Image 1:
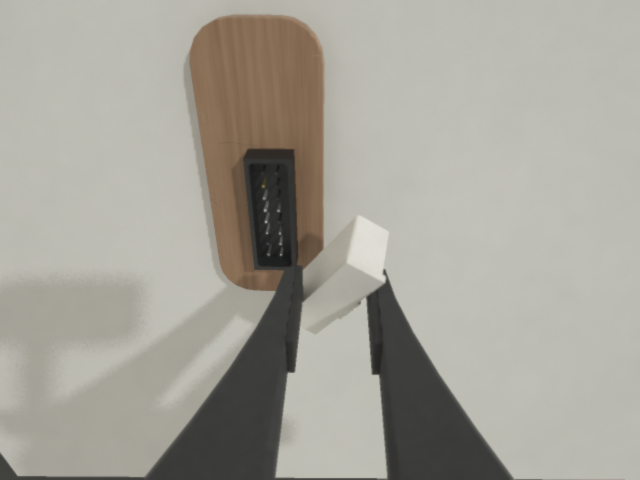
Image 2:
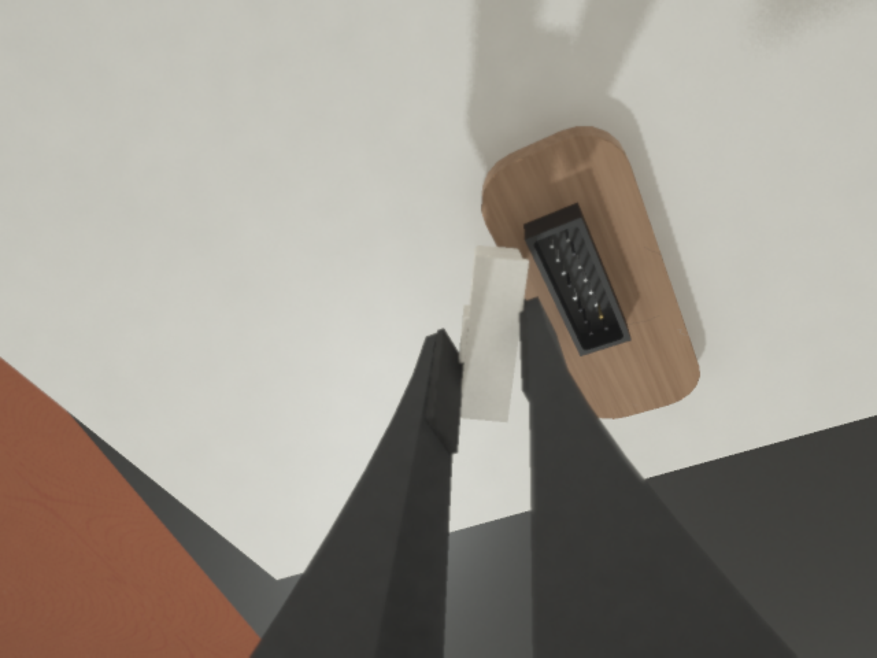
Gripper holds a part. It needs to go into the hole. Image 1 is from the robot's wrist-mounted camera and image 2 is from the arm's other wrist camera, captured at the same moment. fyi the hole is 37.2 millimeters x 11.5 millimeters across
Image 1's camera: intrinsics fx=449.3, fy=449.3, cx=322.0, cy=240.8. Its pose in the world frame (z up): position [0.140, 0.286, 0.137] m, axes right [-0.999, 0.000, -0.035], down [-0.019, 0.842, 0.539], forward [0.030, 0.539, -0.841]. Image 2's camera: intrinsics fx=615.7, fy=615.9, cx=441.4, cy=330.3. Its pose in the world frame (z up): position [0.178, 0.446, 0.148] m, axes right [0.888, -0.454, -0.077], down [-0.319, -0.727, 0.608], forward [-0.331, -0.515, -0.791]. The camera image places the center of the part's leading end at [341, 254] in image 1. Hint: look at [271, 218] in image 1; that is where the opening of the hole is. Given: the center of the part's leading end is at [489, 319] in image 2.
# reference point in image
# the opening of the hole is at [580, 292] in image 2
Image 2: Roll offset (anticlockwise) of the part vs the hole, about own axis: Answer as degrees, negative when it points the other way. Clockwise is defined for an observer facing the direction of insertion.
-31
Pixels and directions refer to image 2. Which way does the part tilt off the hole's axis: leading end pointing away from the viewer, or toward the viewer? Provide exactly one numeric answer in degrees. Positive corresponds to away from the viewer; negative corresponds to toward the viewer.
19
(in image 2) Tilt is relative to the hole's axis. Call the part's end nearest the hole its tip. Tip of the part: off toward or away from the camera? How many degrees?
Away, 19°
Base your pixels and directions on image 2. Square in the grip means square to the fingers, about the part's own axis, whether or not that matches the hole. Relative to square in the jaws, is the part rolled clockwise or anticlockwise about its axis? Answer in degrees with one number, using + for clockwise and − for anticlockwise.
29
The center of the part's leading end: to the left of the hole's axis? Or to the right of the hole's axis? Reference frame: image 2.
Left
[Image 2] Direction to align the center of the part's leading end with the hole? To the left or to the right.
Right
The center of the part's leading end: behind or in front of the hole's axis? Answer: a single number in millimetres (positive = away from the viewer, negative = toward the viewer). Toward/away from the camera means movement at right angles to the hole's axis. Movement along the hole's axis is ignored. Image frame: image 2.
0.0
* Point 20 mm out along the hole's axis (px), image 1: [262, 254]
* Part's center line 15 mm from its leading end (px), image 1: [331, 294]
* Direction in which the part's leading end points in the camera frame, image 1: [0.21, -0.74, 0.64]
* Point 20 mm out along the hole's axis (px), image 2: [589, 341]
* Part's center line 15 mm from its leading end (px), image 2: [491, 338]
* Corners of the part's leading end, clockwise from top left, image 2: [475, 244], [520, 248], [502, 388], [460, 384]
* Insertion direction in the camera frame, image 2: [0.08, -0.61, 0.79]
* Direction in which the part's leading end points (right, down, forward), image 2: [0.04, -0.31, 0.95]
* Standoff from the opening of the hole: 8.3 mm
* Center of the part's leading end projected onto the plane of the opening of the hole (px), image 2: [489, 300]
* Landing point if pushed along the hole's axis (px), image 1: [341, 239]
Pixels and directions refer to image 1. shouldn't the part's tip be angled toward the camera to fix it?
no
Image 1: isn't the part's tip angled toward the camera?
yes
